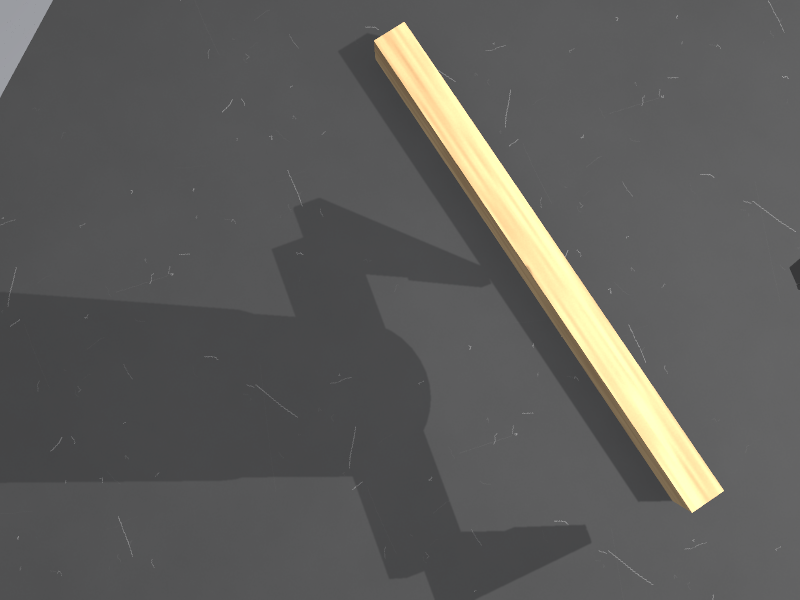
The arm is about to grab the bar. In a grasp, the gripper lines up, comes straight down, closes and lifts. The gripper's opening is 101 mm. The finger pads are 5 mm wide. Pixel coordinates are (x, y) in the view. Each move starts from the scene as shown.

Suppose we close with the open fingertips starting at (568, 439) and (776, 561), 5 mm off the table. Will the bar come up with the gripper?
No

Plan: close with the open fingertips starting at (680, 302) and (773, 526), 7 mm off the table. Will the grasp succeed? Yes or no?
No

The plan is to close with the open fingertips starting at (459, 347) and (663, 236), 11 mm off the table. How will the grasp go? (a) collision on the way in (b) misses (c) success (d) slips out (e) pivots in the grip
c
